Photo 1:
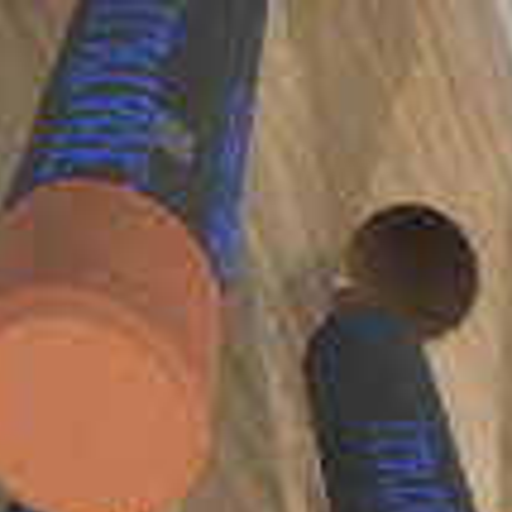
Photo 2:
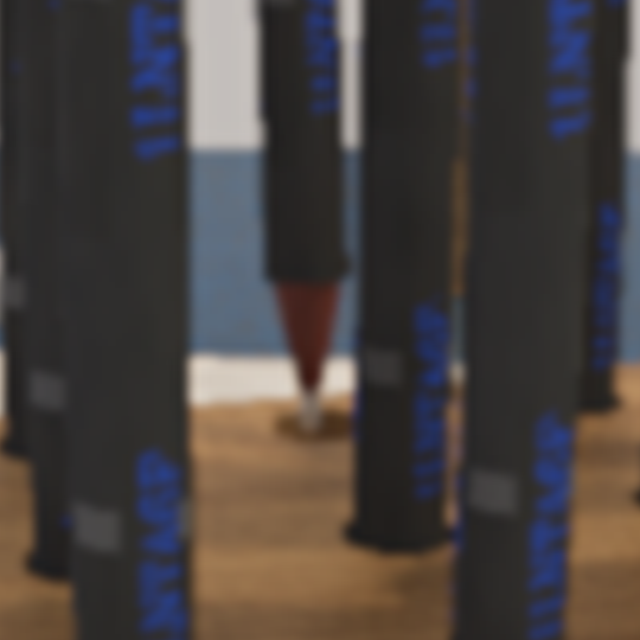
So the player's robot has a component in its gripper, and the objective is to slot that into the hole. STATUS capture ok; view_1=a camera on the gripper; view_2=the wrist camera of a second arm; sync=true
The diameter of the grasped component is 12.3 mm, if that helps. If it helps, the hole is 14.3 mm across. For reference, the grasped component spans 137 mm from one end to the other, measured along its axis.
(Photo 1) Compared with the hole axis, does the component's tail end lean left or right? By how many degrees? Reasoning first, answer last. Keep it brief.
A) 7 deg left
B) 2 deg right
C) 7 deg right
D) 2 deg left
Leading end at (342, 281)
30 mm back along its center line: (376, 410)
If it were straight, that would be at (335, 429)
The difference has a component of 40.5 px right
At about 10.76 px/mm, that's 40.5 / 10.76 = 3.8 mm
Its tail end leans asin(3.8 / 30) = 7° that way, so its leading end points left
Final answer: C
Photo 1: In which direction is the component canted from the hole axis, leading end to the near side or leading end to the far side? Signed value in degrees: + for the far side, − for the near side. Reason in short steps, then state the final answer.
Leading end at (342, 281)
30 mm back along its center line: (376, 410)
If it were straight, that would be at (335, 429)
The difference has a component of 20.4 px to the near side
At about 10.26 px/mm, that's 20.4 / 10.26 = 2.0 mm
Its tail end leans asin(2.0 / 30) = 4° that way, so its leading end points to the far side
Final answer: 4
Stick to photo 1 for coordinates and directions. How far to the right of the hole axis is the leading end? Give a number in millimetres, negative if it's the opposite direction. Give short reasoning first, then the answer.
Leading end at (342, 281), hole at (411, 276)
Gap along the axis ≈ 1.8 mm
Pushed straight in, it lands at (342, 273)
Its miss has a component of 69.1 px left
Scale that way ≈ 9.45 px/mm
Offset = 69.1 / 9.45 = 7.3 mm
Final answer: -7.3
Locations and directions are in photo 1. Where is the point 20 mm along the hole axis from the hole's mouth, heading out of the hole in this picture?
(412, 370)
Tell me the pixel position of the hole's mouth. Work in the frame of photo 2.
(320, 423)
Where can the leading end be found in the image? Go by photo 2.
(311, 429)
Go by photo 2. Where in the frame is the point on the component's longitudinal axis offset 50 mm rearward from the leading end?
(300, 74)
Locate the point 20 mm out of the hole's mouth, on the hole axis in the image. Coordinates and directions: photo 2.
(321, 292)
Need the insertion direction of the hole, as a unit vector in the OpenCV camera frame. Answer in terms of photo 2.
[0.00, 0.99, 0.14]
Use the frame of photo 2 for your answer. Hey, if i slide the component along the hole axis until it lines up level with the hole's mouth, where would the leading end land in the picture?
(311, 441)
